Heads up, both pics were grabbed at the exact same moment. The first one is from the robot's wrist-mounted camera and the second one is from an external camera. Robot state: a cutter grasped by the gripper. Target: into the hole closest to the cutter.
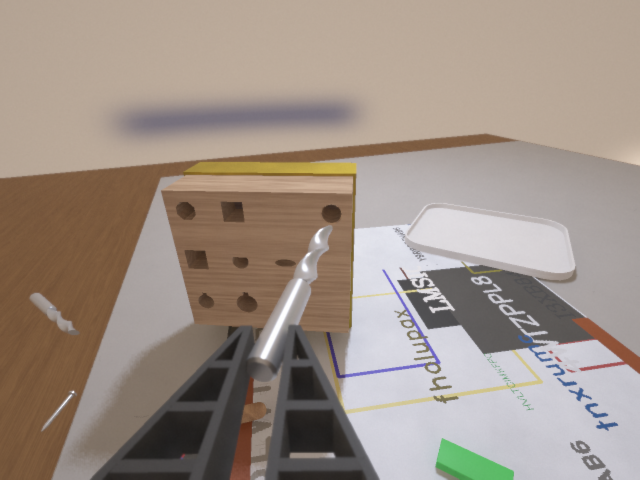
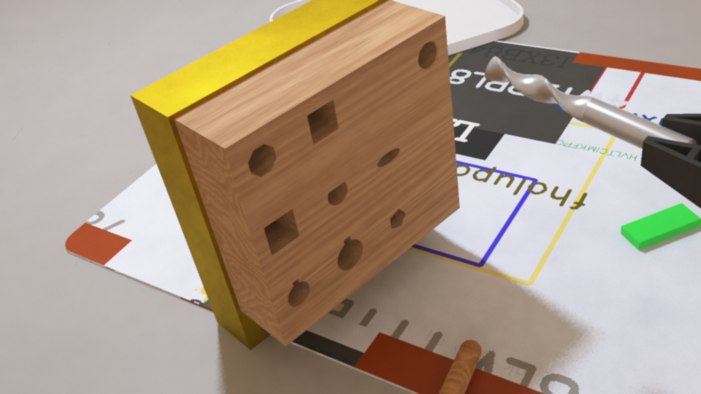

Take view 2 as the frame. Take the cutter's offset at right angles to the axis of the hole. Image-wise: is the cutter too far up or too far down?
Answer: Too far up
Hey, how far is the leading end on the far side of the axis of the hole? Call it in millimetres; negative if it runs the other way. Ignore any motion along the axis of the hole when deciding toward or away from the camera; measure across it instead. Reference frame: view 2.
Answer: -3.3
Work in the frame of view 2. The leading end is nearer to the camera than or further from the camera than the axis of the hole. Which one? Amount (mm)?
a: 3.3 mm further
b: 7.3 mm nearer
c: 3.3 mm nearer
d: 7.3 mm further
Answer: c
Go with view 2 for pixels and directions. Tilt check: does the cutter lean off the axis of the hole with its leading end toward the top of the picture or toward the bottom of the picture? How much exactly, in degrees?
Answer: up, 4°
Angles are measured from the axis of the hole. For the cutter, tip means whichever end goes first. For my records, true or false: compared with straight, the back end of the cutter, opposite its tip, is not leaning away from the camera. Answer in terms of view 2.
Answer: True
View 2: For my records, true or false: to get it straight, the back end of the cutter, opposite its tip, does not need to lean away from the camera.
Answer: False
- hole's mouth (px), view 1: (331, 214)
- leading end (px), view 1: (325, 231)
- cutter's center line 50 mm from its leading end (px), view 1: (303, 279)
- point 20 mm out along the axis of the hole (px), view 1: (329, 226)
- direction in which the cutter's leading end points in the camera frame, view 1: [0.22, -0.45, 0.86]
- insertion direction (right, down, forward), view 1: [0.11, -0.46, 0.88]
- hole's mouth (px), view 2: (428, 55)
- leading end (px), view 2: (490, 67)
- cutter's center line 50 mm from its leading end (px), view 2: (576, 104)
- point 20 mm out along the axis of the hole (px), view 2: (459, 66)
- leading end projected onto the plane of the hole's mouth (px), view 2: (427, 46)
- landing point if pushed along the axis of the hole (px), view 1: (331, 207)
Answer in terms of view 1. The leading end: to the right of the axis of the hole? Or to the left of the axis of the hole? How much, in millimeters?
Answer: left, 1.2 mm
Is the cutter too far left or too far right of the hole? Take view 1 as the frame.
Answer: left
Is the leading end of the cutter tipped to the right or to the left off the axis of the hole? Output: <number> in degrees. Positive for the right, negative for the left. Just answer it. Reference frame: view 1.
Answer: 6
